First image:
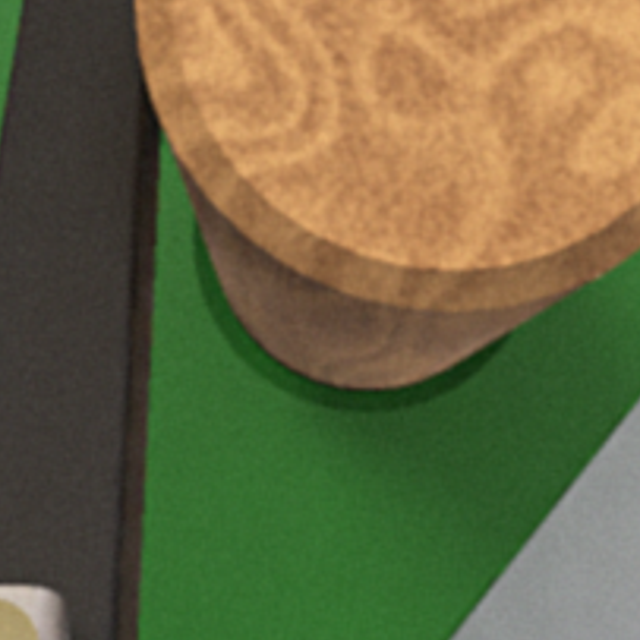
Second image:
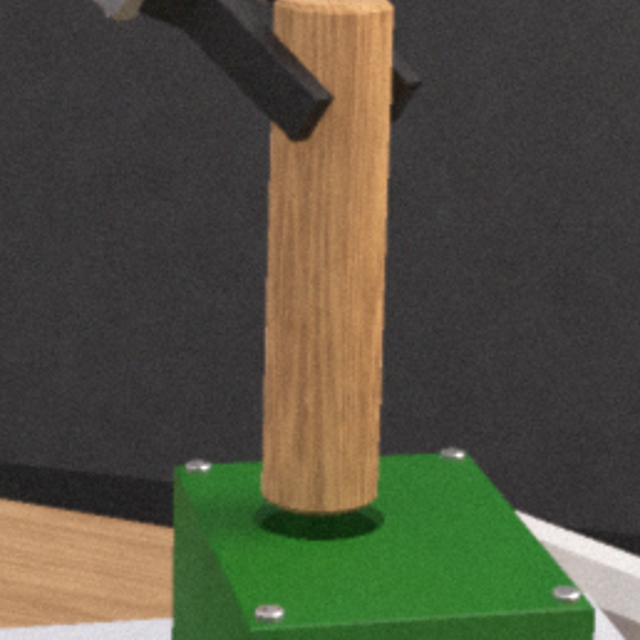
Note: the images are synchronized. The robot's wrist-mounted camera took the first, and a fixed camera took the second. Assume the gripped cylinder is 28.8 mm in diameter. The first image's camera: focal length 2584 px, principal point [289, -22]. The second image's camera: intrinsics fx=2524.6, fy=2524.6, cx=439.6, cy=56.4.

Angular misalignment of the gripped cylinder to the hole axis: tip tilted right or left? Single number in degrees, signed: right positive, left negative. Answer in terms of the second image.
0

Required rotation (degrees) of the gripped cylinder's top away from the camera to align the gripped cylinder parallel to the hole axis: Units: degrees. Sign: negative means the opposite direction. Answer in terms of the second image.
0
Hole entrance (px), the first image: [366, 237]
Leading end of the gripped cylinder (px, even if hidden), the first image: [367, 232]
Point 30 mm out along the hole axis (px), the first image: [376, 208]
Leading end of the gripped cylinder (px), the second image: [319, 498]
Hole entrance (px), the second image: [319, 518]
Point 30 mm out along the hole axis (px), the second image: [321, 402]
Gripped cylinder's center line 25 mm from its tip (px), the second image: [322, 401]
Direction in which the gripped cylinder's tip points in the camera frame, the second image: [-0.04, 0.99, 0.16]
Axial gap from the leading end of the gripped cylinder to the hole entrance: 5 mm
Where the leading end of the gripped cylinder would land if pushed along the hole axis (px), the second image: [318, 518]
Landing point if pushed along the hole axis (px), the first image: [366, 237]

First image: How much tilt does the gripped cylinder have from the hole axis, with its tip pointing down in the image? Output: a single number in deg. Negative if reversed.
0
